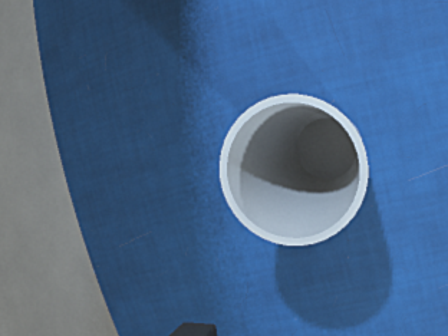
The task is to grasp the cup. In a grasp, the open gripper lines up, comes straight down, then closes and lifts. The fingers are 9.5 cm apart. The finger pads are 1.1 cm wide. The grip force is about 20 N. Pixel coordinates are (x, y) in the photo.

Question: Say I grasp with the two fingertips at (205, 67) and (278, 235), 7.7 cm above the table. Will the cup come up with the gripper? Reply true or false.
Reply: false
